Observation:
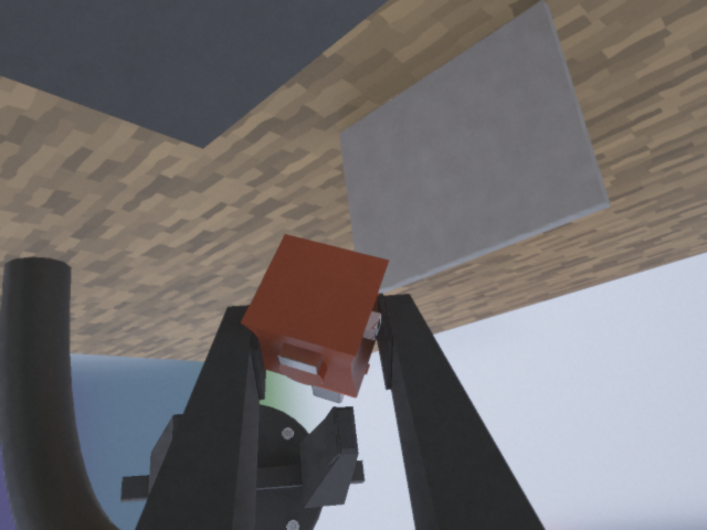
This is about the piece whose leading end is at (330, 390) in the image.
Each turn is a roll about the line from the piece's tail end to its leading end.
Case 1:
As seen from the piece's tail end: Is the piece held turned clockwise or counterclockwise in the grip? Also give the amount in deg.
23° clockwise
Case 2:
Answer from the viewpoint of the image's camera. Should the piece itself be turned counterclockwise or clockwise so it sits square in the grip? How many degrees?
23° counterclockwise
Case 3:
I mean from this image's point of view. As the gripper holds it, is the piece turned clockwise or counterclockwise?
clockwise
